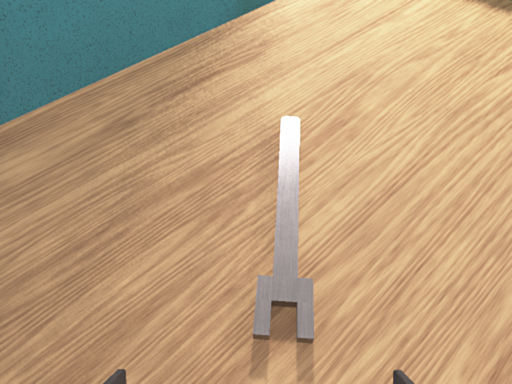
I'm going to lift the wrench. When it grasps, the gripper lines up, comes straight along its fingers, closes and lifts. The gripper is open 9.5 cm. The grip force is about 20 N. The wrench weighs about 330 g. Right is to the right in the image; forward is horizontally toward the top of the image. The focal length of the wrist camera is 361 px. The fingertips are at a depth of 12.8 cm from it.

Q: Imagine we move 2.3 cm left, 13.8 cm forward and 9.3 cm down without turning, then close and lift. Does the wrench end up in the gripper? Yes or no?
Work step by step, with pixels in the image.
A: Open fingertips: (172, 212) and (291, 211)
Their height above the table: 0.8 cm
Way in: a finger hits the wrench at (292, 216).
Answer: No
